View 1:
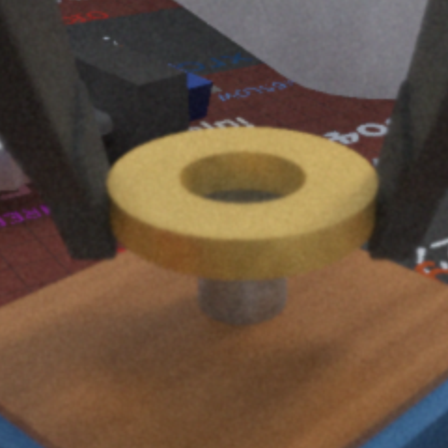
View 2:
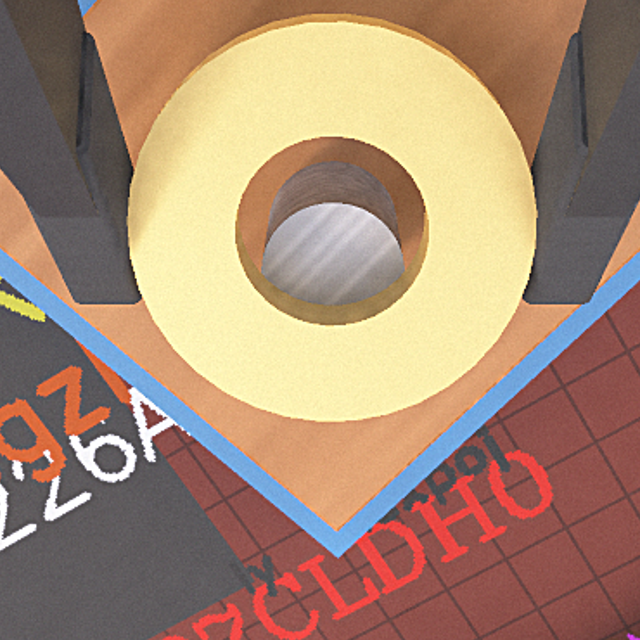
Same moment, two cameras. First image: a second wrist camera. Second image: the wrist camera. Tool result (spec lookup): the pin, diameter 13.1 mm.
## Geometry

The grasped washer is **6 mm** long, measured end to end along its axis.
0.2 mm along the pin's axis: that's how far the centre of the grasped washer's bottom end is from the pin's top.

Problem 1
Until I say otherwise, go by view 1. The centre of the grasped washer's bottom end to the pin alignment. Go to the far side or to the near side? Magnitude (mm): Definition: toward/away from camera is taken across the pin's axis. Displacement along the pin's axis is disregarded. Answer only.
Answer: 5.3 mm to the far side
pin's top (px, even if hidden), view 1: [242, 199]
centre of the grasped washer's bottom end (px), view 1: [242, 215]
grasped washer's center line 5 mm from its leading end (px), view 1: [242, 180]
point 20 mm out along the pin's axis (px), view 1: [242, 54]
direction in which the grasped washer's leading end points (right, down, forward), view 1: [0.00, 0.82, 0.57]
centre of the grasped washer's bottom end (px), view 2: [332, 216]
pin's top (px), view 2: [332, 273]
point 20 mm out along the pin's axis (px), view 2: [333, 350]
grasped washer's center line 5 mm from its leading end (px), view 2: [332, 231]
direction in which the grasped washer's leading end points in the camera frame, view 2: [0.00, -0.41, 0.91]
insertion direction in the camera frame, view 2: [0.00, -0.41, 0.91]
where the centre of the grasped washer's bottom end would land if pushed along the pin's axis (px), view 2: [332, 216]
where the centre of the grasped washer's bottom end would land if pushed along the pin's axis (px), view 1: [242, 216]
